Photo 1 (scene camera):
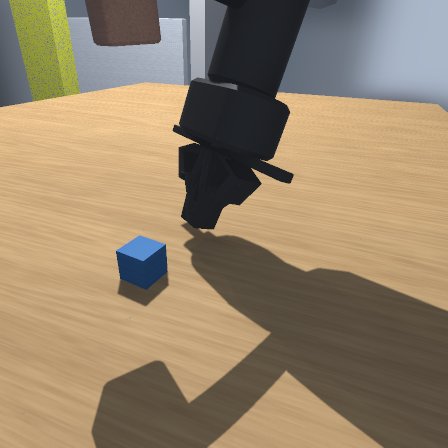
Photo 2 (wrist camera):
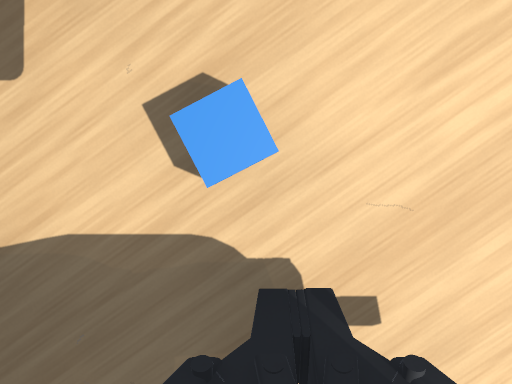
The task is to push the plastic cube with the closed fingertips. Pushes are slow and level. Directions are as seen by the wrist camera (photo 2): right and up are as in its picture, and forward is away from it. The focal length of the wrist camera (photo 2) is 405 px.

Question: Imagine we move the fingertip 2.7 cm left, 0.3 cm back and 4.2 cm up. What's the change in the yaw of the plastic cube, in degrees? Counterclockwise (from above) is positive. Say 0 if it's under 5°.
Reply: -32

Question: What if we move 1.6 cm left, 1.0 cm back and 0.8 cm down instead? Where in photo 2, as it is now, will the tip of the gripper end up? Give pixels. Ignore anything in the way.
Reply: (238, 356)

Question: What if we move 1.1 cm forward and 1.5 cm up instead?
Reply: (291, 255)
